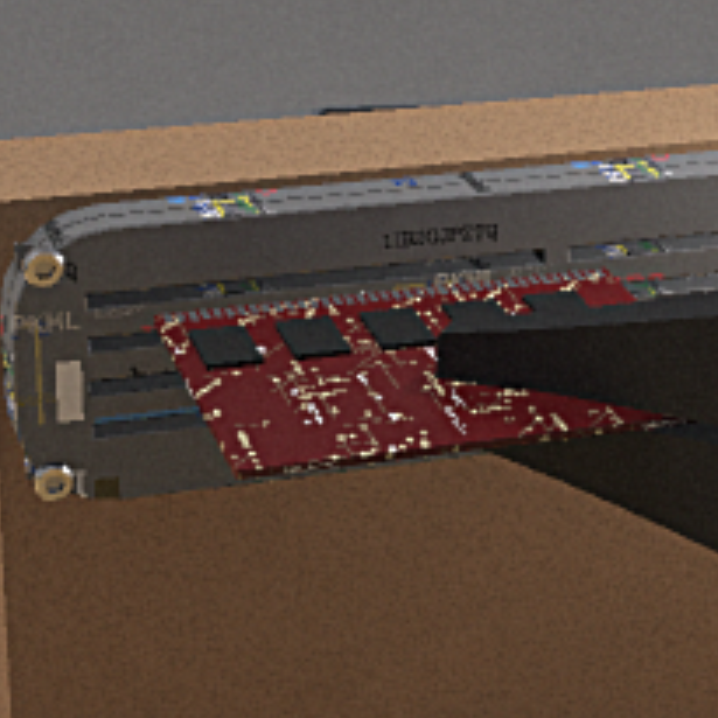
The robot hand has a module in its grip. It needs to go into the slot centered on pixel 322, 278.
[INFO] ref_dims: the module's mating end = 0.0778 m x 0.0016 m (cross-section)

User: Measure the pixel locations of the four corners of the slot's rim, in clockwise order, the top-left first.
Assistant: [91, 294], [539, 250], [539, 264], [92, 309]

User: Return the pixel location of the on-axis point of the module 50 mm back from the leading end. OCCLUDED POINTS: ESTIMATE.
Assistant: [477, 418]

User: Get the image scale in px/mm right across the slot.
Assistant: 5.8

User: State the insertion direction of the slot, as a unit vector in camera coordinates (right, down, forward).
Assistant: [-0.35, -0.37, 0.86]

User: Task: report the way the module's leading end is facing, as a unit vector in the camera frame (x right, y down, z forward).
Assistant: [-0.35, -0.39, 0.85]

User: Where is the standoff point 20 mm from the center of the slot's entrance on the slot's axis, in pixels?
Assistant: [355, 322]

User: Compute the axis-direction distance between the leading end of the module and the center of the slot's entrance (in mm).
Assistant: 7.9 mm

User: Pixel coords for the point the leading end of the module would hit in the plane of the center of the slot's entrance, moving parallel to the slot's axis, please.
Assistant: [372, 278]

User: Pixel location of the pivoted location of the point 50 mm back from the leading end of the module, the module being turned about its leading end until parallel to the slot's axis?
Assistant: [480, 413]

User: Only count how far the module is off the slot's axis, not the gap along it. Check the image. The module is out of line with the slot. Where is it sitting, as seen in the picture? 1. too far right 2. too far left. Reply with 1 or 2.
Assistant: 1

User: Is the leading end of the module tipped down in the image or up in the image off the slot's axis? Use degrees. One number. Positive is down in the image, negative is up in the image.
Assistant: -1

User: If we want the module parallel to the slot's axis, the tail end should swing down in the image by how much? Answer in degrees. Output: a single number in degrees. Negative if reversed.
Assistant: -1

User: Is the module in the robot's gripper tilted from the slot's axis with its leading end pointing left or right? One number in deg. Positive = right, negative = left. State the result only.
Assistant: +1

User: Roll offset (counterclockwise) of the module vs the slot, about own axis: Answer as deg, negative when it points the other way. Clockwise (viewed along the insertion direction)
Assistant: 0

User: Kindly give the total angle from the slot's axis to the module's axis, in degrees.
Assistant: 1°
